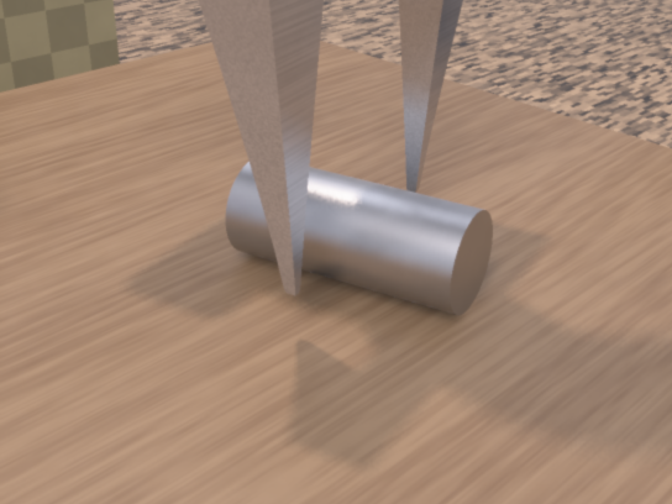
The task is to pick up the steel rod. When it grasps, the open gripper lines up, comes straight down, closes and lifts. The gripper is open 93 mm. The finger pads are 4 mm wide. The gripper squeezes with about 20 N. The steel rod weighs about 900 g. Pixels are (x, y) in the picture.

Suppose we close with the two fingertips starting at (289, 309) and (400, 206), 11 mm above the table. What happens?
It's held firmly, and lifts cleanly.
